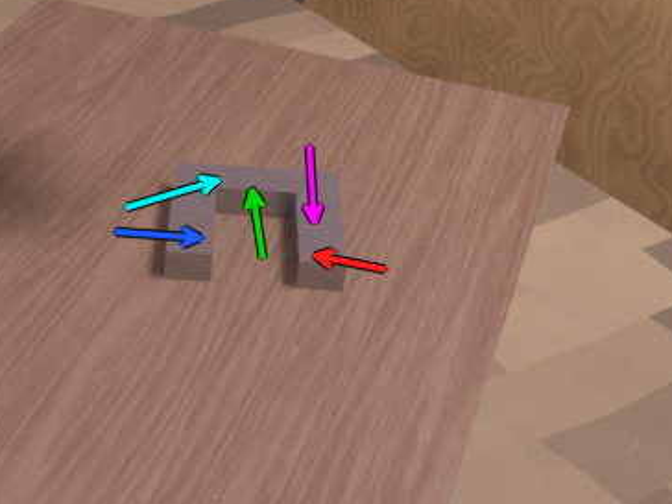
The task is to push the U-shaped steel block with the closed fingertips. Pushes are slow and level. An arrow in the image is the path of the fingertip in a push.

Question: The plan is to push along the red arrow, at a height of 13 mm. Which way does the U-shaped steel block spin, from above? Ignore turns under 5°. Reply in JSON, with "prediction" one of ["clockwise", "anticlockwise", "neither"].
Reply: {"prediction": "clockwise"}
